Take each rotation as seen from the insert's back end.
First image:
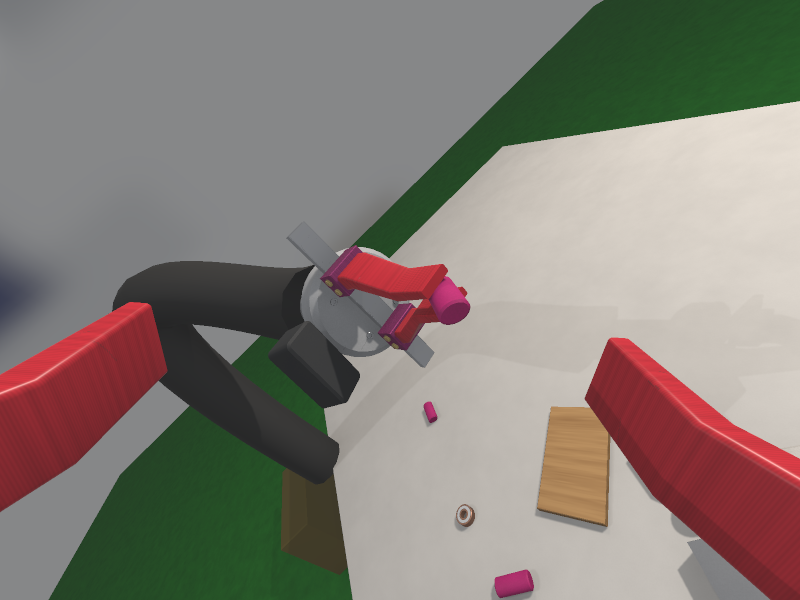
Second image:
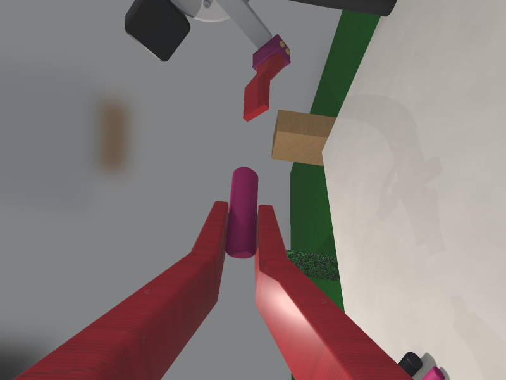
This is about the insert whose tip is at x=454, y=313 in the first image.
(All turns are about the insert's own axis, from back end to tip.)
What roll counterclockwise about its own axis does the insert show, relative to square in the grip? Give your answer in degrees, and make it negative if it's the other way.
11
